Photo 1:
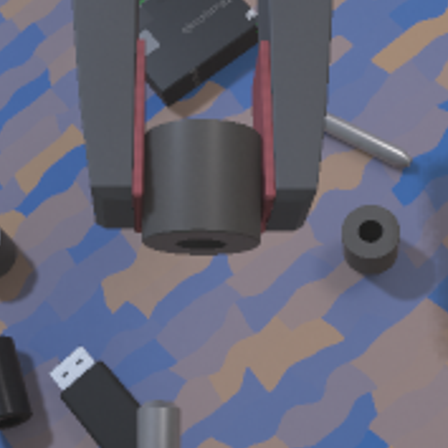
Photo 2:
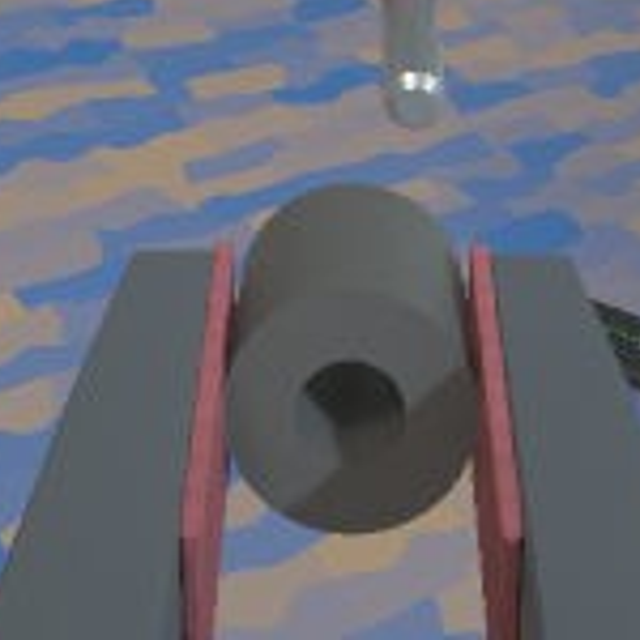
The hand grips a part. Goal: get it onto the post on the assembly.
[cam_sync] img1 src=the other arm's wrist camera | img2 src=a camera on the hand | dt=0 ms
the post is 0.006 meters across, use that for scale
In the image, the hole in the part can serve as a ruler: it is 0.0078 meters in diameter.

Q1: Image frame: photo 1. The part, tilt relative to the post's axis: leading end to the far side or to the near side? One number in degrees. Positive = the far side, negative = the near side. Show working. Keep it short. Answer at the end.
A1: Leading end at [201, 244]
10 mm back along its center line: [202, 181]
If it were straight, that would be at [201, 183]
The difference has a component of 2.3 px to the near side
At about 2.32 px/mm, that's 2.3 / 2.32 = 1.0 mm
Its back end leans asin(1.0 / 10) = 6° that way, so its leading end points to the far side
Answer: 6
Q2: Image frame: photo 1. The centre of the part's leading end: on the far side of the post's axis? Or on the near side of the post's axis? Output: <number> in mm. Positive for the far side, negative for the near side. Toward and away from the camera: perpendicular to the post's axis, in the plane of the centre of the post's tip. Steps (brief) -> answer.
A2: Photo 1: leading end at [201, 244], post at [159, 402]
Photo 2: leading end at [352, 288], post at [415, 106]
Let g be the gap along the axis, d the offset away from photo 1's camera, and s the offset to the right in photo 1
s ≈ 5.9 mm
In photo 1 it looks 23.9 mm out along the axis: 0.99 g - 0.13 d = 23.9
In photo 2 it looks 13.8 mm out along the axis: 0.47 g + 0.88 d - 0.1 s = 13.8
Solving: g = 24.6 mm, d = 3.2 mm
Answer: 3.2
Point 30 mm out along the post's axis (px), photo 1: [162, 203]
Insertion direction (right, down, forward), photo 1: [-0.01, 0.96, -0.29]
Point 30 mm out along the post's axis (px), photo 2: [429, 296]
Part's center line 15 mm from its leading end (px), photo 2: [350, 396]
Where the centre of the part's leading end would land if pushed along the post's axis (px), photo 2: [353, 134]
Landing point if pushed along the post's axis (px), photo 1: [201, 405]
